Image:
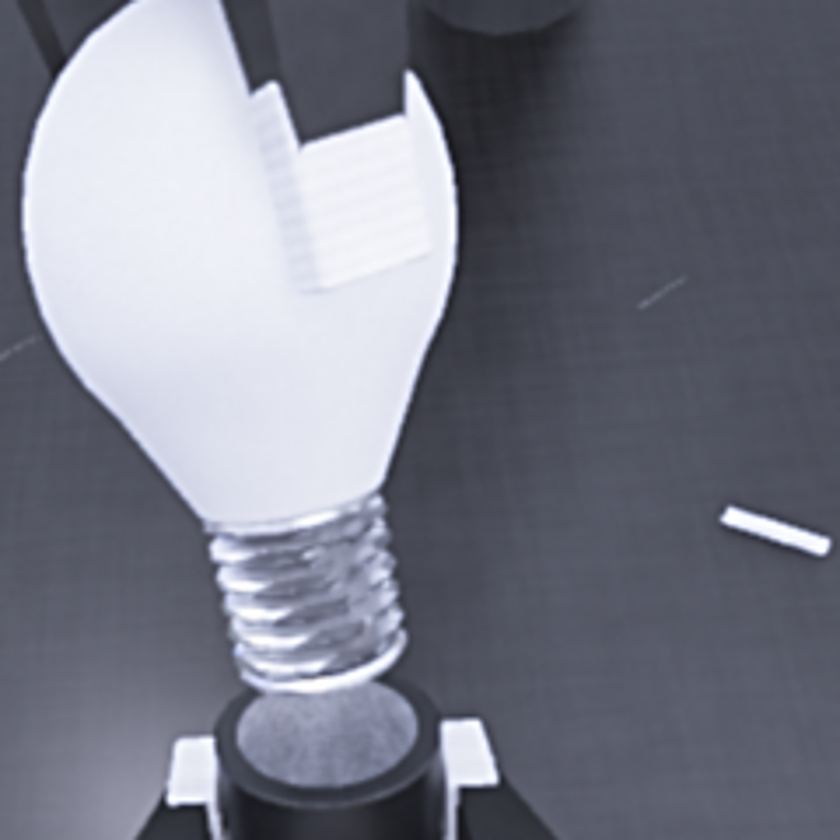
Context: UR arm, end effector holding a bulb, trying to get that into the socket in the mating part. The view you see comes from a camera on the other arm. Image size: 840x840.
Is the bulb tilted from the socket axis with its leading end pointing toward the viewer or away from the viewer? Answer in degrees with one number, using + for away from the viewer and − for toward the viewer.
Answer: -9
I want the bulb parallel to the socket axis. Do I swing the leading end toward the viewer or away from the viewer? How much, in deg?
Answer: Away, 9 degrees
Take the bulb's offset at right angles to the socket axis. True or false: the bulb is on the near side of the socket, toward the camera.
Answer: False
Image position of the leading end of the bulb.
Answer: (321, 658)
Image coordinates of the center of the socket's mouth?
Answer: (326, 726)
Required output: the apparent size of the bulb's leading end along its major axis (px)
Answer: 155 px
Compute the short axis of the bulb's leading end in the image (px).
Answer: 65 px
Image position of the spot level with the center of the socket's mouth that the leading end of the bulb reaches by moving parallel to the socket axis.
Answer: (325, 710)
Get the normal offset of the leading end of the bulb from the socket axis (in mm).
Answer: 4.3 mm
